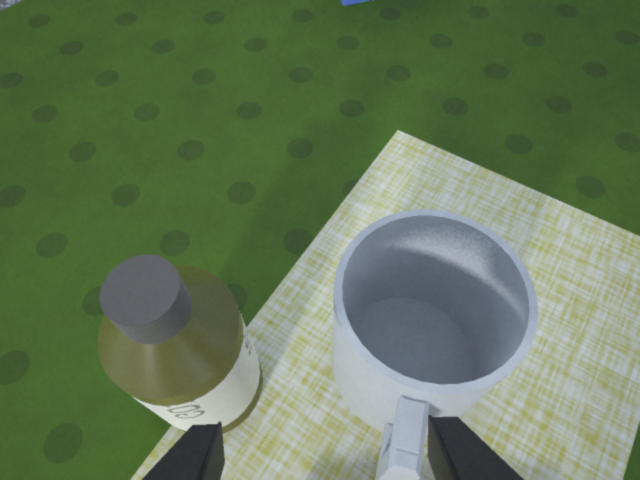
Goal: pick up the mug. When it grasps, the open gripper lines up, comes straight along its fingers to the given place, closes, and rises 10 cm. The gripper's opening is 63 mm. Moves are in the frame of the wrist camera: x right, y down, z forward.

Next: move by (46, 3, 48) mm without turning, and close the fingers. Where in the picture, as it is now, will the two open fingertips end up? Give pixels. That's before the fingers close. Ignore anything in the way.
(360, 399) and (514, 394)

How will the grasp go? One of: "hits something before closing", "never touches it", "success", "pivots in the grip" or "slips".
success

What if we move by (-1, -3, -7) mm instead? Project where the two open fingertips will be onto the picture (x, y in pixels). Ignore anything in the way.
(214, 441) and (429, 434)

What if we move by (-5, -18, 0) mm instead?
(206, 382) and (410, 375)

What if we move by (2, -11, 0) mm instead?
(230, 405) and (434, 398)

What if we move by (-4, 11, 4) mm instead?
(212, 471) and (411, 465)
